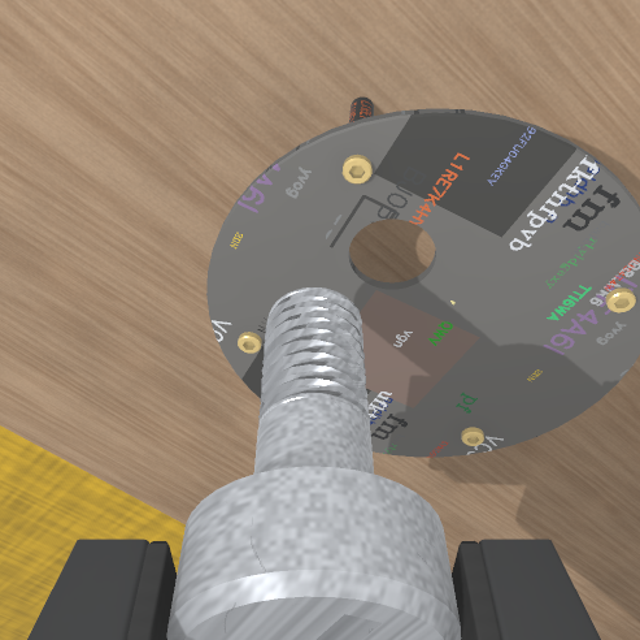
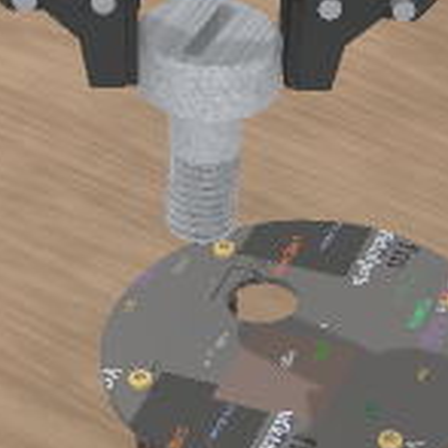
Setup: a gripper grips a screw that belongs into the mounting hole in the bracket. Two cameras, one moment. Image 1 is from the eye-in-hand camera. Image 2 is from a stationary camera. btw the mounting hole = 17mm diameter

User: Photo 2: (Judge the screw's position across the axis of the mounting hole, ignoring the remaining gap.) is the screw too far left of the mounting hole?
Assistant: yes
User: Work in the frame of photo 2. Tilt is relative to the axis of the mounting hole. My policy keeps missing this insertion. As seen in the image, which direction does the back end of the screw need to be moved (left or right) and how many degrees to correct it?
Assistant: Left, 5 degrees
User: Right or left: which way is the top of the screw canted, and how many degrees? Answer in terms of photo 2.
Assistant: Right, 5 degrees
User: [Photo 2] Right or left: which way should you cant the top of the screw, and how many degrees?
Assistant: Left, 5 degrees
